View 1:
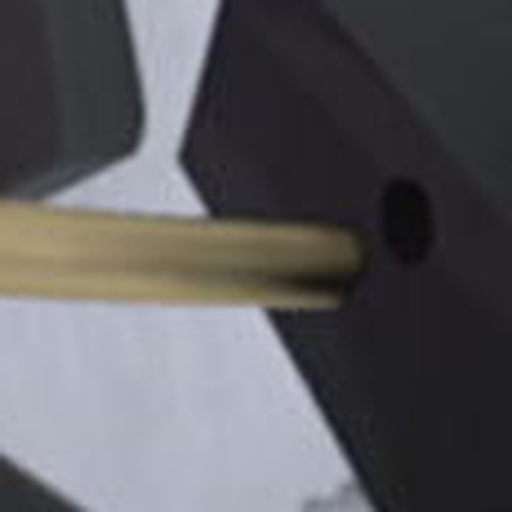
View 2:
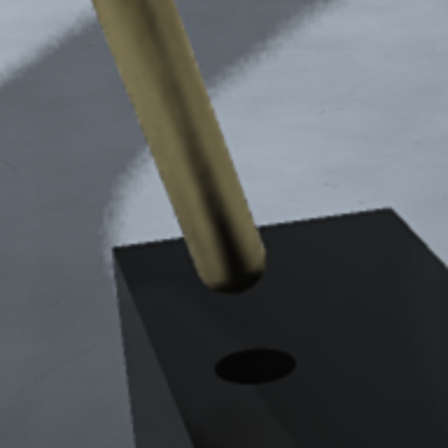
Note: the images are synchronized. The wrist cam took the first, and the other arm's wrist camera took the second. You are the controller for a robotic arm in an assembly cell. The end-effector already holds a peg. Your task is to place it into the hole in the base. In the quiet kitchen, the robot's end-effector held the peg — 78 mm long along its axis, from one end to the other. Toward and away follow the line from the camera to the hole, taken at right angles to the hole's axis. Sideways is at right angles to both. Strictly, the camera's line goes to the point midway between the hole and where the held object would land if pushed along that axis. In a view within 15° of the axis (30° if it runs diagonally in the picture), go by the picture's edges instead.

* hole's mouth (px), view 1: [406, 221]
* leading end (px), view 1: [356, 265]
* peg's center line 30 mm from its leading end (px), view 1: [68, 254]
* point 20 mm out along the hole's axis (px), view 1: [224, 270]
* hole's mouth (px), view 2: [255, 366]
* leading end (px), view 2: [241, 288]
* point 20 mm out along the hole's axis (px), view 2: [241, 191]
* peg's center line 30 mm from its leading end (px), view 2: [146, 35]
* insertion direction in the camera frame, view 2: [0.05, 0.90, 0.43]
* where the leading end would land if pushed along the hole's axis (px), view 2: [246, 353]
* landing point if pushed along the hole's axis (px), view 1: [425, 244]

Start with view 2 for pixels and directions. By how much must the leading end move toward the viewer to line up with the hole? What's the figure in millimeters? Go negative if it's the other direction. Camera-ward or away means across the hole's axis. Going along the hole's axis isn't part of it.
3

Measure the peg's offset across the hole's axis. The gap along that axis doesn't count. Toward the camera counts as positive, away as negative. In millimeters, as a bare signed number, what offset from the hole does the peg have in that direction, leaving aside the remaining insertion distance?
-3

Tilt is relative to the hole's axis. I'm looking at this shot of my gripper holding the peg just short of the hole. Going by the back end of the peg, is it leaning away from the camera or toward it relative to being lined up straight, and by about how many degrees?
Toward the camera, 7°

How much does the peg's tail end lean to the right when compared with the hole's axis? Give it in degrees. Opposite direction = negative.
-14

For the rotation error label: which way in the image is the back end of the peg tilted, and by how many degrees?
Left, 14°

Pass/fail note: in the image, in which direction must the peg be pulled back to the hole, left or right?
Right

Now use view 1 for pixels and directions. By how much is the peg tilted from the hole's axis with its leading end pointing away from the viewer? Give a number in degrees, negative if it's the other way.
10

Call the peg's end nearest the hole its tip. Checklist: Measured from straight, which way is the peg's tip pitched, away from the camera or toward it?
The tip is pitched 10° away from the camera.
